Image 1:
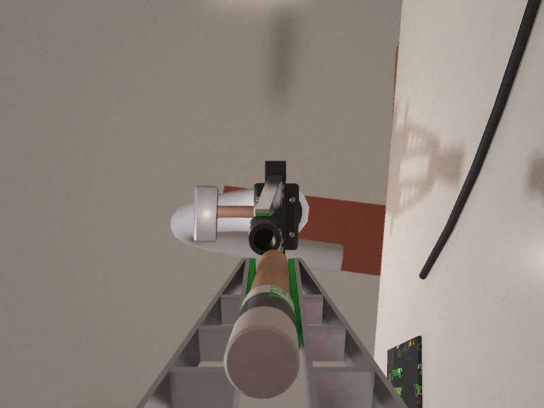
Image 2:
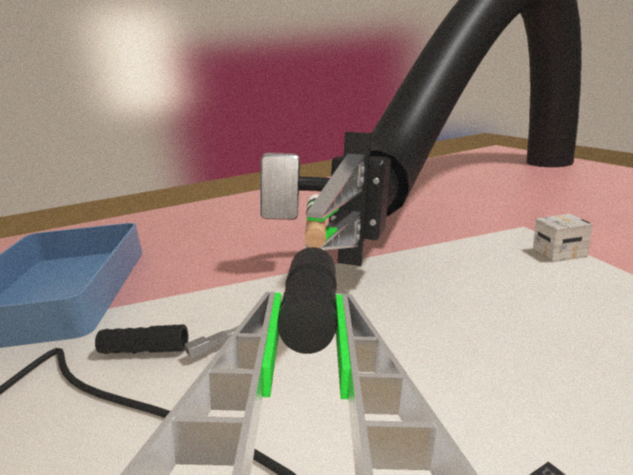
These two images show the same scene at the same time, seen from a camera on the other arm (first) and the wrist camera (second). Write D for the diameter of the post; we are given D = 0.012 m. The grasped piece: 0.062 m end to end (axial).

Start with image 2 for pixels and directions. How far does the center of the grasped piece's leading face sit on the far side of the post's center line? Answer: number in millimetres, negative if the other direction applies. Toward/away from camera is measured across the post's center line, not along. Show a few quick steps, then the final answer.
Leading end at (312, 269), post at (315, 238)
Gap along the axis ≈ 65.4 mm
Pushed straight on, it lands at (314, 226)
Its miss has a component of 11.7 px towards the camera
Scale that way ≈ 1.72 px/mm
Offset = 11.7 / 1.72 = 6.8 mm
Answer: -6.8

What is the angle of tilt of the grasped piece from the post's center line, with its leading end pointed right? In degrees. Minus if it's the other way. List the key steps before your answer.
Leading end at (312, 269)
50 mm back along its center line: (308, 312)
If it were straight, that would be at (310, 326)
The difference has a component of 2.5 px left
At about 3.19 px/mm, that's 2.5 / 3.19 = 0.8 mm
Its tail end leans asin(0.8 / 50) = 1° that way, so its leading end points right
Answer: 1

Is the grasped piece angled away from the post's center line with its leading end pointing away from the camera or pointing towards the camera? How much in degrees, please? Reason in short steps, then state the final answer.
Leading end at (312, 269)
50 mm back along its center line: (308, 312)
If it were straight, that would be at (310, 326)
The difference has a component of 13.3 px towards the camera
At about 2.88 px/mm, that's 13.3 / 2.88 = 4.6 mm
Its tail end leans asin(4.6 / 50) = 5° that way, so its leading end points away from the camera
Answer: 5° away
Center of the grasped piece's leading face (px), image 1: (264, 239)
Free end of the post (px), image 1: (273, 264)
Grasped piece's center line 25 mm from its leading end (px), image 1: (263, 233)
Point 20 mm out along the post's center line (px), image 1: (274, 255)
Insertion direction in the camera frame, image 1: [-0.03, 0.05, -1.00]
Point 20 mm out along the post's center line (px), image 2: (314, 249)
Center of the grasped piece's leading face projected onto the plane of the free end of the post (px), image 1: (257, 262)
